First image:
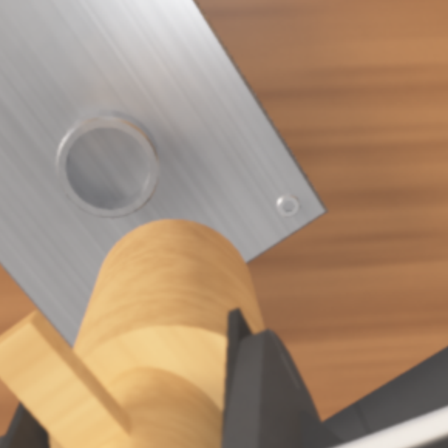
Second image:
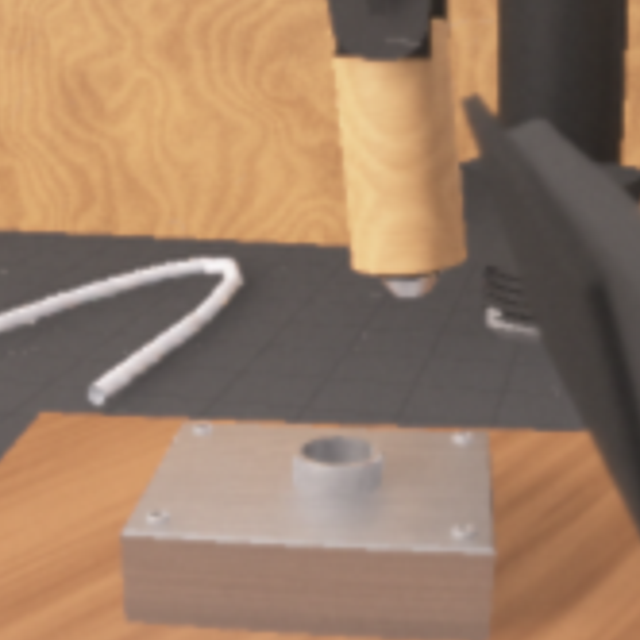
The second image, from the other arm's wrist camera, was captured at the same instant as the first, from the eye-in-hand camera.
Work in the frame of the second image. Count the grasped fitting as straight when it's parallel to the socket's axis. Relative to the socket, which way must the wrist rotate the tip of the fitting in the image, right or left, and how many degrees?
Left, 5 degrees
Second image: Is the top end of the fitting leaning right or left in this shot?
Left.
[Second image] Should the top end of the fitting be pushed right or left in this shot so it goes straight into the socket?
Right.
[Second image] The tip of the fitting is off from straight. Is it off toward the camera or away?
toward
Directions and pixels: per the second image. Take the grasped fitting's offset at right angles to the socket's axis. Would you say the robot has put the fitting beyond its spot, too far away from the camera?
Yes
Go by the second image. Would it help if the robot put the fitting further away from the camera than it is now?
No
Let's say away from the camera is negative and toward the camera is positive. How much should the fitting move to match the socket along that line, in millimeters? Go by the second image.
+3.1 mm
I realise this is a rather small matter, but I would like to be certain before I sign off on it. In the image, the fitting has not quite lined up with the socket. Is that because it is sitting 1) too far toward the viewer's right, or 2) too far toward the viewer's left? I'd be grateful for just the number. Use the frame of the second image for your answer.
1
